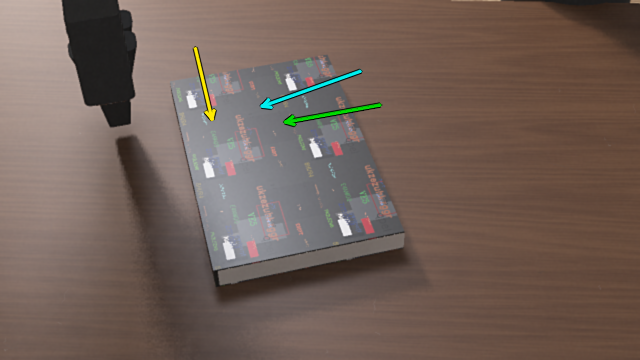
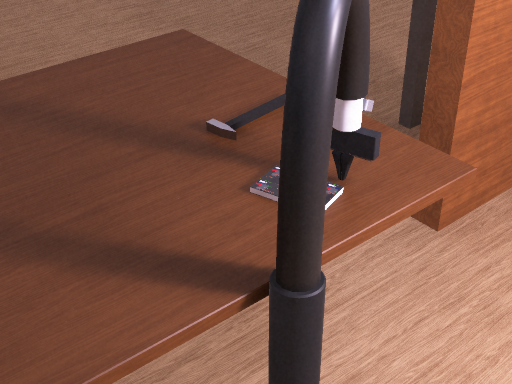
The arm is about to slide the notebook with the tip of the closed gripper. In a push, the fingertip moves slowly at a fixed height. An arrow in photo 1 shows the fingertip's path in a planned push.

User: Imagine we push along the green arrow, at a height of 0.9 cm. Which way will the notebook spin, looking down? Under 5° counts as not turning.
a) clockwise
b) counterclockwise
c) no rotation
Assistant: b
